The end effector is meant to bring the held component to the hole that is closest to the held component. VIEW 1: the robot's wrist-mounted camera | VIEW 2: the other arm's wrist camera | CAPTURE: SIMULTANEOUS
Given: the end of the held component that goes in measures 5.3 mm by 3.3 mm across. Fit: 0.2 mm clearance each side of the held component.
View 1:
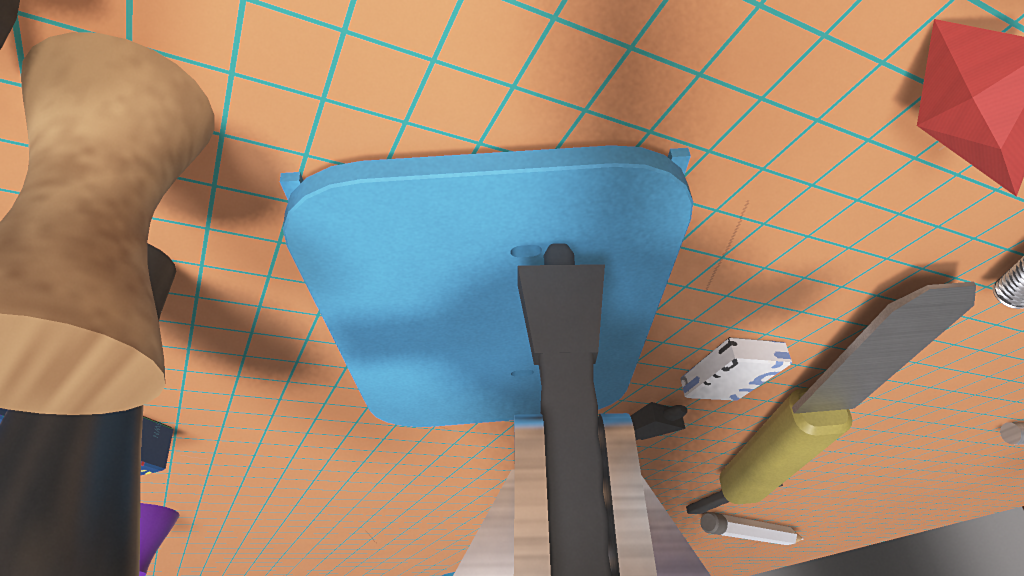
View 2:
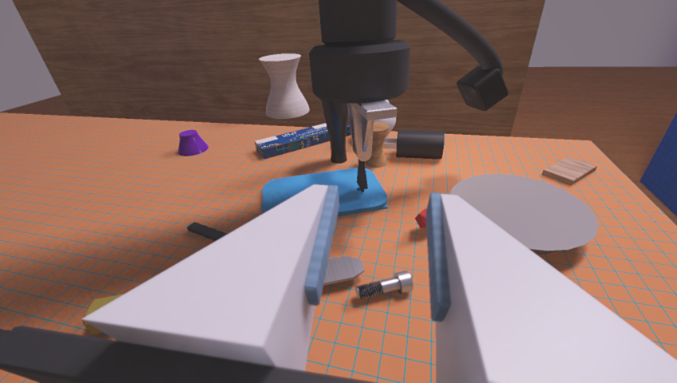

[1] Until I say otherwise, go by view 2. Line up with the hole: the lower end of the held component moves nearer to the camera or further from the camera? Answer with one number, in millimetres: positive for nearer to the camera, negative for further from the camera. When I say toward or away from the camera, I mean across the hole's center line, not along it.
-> -5.0
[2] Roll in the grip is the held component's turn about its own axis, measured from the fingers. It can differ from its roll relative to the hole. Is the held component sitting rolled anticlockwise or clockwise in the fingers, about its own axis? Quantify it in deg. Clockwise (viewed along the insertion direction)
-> 0°
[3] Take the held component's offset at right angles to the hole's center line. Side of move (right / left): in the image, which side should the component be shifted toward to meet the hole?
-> Left
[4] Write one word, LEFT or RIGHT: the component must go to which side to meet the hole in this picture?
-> LEFT
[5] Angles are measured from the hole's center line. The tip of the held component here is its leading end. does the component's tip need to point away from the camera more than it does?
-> yes
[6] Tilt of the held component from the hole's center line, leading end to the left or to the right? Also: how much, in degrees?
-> 1° right
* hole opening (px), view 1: (526, 251)
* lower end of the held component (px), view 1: (558, 247)
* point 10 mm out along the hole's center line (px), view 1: (531, 299)
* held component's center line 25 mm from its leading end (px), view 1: (566, 378)
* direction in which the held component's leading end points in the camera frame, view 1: [-0.01, -0.85, 0.53]
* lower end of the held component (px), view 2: (362, 191)
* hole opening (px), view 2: (358, 189)
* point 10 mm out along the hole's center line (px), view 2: (358, 179)
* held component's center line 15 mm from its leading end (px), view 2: (361, 175)
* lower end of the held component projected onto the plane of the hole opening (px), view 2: (362, 192)
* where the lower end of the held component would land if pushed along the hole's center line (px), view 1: (557, 243)
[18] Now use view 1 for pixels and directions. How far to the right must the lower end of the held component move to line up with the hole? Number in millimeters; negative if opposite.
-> -5.7
